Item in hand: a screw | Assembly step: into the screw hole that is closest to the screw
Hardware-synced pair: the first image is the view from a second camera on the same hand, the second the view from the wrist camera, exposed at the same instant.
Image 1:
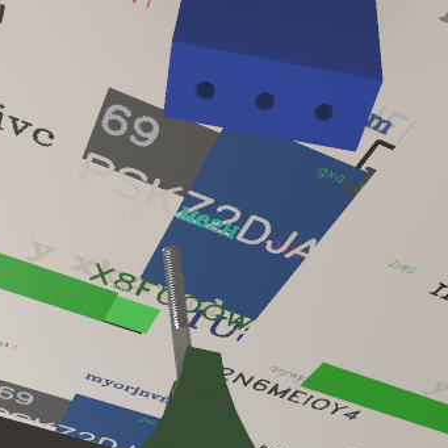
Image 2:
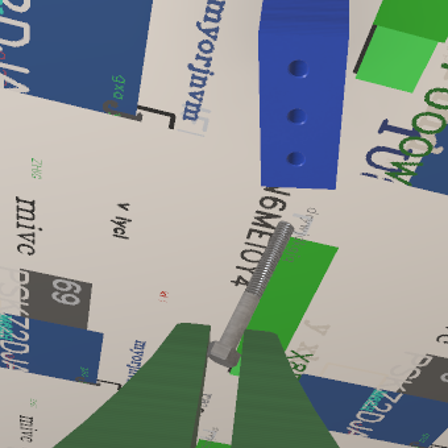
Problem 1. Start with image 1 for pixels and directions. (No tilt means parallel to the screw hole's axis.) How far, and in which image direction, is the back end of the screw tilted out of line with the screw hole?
15° to the right
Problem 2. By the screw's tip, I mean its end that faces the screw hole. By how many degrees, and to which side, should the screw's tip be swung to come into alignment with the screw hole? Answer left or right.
15 degrees, right
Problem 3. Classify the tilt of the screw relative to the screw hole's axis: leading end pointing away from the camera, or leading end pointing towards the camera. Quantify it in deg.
21° towards
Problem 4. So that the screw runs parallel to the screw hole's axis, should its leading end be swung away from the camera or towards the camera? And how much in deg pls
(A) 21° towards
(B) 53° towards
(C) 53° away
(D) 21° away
D
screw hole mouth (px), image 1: (205, 90)
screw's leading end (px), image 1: (170, 249)
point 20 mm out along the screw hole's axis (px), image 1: (195, 154)
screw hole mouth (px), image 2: (298, 69)
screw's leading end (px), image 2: (286, 225)
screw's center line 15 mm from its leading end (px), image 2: (248, 303)
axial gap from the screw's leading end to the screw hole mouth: 44.7 mm
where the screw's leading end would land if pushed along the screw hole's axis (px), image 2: (299, 63)
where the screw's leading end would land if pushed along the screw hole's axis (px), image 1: (198, 89)
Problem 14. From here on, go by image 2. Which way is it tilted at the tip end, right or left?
right
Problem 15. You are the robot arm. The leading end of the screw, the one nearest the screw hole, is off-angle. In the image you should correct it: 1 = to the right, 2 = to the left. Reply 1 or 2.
2
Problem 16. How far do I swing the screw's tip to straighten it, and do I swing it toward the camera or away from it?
17°, away from the camera
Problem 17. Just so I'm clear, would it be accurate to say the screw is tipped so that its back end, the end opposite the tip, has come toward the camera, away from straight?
No
